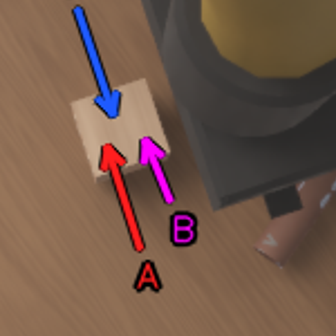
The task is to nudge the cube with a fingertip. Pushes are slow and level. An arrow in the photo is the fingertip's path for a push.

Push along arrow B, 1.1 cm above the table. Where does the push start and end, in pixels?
From [169, 199] to [145, 141]

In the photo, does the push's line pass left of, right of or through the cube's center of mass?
Right of it

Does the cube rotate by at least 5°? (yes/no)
yes
